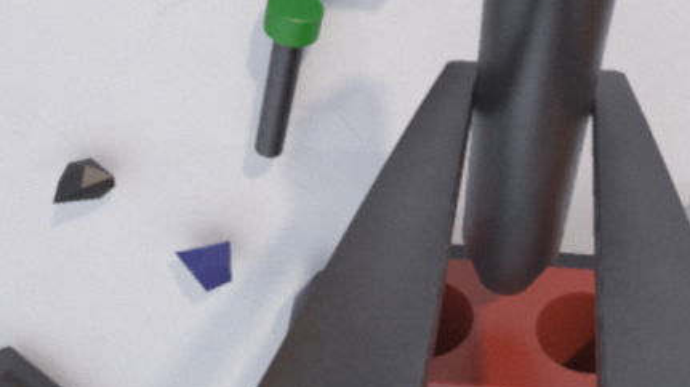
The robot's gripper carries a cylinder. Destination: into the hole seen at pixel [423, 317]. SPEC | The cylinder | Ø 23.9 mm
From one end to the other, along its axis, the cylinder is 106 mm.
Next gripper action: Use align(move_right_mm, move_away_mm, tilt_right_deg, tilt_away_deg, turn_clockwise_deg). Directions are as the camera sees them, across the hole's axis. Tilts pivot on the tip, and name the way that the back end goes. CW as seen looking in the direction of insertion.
align(-20.9, -1.9, -3, 4, 0)
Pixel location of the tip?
[505, 272]
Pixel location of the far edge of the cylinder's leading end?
[505, 250]
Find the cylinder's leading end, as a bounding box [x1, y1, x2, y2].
[477, 250, 533, 295]
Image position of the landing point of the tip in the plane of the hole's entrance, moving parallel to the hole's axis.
[503, 311]
